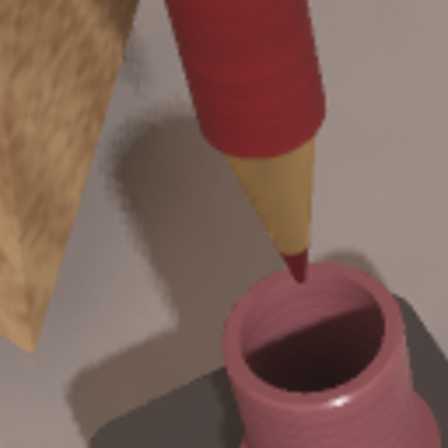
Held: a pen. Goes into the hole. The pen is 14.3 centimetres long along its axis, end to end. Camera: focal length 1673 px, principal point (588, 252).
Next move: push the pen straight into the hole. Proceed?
Yes. It's lined up and straight, so guide it straight in.

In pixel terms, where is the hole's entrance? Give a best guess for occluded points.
(312, 331)

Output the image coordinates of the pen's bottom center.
(300, 278)

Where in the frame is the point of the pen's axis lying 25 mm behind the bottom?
(257, 90)

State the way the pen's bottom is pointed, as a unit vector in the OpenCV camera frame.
[0.00, 0.61, 0.79]

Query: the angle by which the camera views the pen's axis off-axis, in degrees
38 degrees

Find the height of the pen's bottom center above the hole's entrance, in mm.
8 mm

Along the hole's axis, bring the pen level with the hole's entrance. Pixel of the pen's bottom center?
(312, 331)
